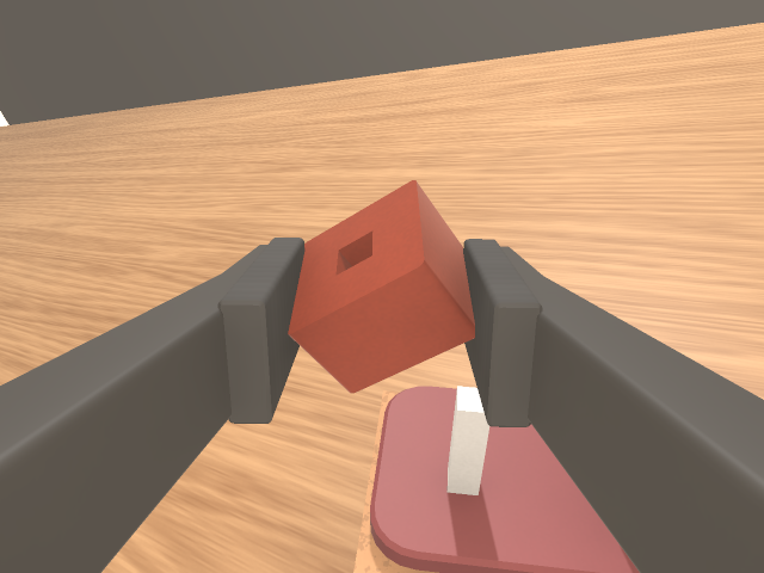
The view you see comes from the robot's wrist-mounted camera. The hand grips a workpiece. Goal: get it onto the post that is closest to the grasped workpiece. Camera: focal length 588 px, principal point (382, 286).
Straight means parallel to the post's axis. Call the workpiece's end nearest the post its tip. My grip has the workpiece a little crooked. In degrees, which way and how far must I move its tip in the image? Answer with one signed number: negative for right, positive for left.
33°

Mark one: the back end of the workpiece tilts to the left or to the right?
left

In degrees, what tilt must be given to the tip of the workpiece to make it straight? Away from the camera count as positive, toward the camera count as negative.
-10°

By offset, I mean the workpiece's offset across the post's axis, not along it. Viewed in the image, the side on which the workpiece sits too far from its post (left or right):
Left

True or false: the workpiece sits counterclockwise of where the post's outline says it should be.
True.

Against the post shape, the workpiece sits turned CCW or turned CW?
CCW

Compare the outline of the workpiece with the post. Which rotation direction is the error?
Counterclockwise
